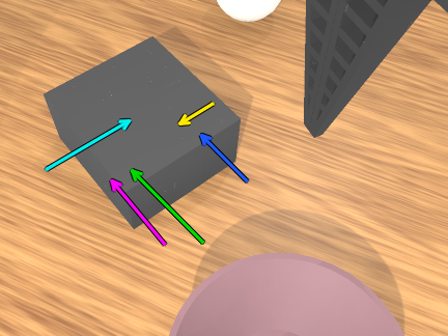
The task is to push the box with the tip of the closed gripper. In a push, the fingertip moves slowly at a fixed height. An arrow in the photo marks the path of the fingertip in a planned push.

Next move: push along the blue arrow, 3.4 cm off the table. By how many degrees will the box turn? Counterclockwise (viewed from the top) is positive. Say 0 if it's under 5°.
9
